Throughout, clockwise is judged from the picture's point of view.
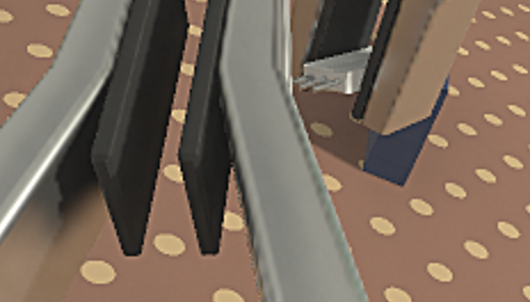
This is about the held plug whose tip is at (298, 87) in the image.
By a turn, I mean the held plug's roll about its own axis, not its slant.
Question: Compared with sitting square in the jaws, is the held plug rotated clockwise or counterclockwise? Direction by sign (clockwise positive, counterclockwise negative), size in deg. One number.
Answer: -16
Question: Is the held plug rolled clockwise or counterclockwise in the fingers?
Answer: Counterclockwise
